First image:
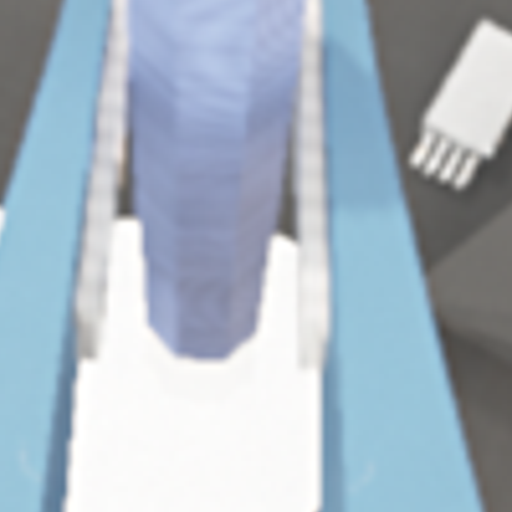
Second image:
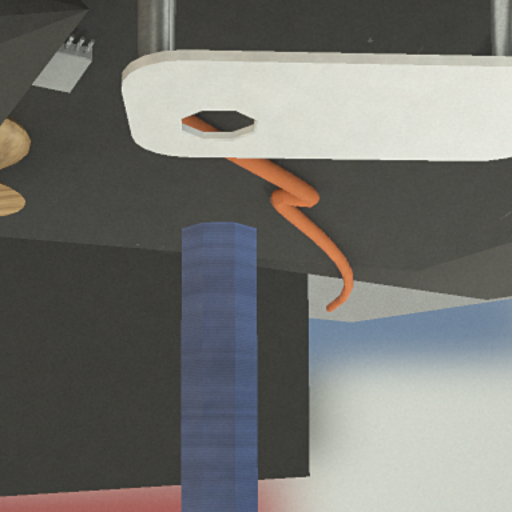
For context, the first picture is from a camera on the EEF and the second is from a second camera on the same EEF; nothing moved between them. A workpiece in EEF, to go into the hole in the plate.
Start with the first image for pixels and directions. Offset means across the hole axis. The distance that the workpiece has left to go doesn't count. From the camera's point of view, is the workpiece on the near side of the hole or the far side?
The near side.
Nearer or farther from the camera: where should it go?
farther
